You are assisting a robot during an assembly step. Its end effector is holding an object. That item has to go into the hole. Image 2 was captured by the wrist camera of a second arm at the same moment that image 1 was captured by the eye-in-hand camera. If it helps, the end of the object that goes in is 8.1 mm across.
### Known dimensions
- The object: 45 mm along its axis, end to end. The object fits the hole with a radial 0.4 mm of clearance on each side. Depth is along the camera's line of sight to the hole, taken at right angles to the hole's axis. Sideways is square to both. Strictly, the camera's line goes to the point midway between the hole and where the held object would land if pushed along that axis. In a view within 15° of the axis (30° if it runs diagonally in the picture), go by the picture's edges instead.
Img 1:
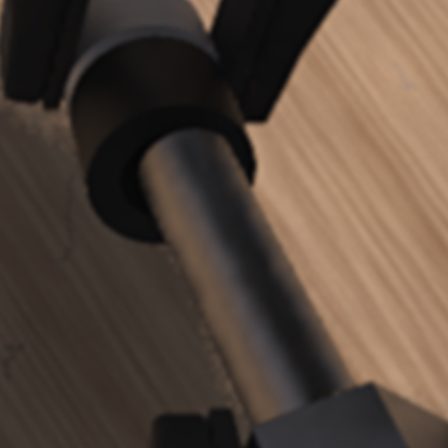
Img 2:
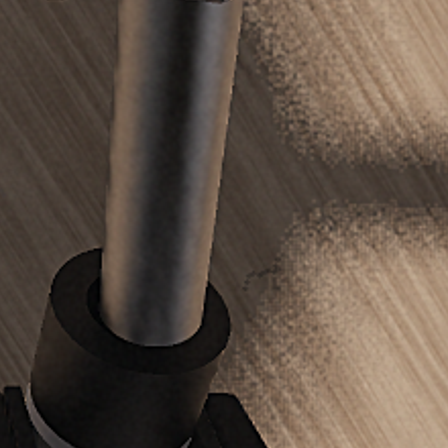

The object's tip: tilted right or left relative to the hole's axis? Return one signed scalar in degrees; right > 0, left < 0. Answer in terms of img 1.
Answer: -5.3

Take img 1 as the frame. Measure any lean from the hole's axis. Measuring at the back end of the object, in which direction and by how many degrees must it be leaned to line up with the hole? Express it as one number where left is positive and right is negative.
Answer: +5.3°

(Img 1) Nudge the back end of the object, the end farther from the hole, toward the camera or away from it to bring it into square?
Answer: Toward the camera

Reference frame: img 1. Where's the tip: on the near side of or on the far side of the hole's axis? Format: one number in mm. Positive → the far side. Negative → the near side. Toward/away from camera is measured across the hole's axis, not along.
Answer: -2

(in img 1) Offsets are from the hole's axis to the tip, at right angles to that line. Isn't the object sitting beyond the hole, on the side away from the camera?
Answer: No

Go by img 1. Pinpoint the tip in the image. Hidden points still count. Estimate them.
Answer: (183, 163)

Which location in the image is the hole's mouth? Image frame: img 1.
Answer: (171, 176)

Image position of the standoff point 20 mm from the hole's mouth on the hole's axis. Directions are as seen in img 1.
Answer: (218, 325)

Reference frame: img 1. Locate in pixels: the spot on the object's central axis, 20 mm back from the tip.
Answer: (263, 324)

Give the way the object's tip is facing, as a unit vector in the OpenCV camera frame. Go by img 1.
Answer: [-0.16, -0.61, 0.77]

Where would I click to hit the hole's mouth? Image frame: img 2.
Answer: (139, 306)

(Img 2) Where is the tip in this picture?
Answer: (149, 315)

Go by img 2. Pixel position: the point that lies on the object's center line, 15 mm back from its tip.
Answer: (163, 171)

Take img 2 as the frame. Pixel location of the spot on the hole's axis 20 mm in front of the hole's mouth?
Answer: (196, 120)

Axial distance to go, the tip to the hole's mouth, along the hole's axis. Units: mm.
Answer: 2 mm

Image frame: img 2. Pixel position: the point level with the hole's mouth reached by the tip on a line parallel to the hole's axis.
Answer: (145, 329)

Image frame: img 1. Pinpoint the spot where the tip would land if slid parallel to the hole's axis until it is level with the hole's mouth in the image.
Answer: (179, 152)
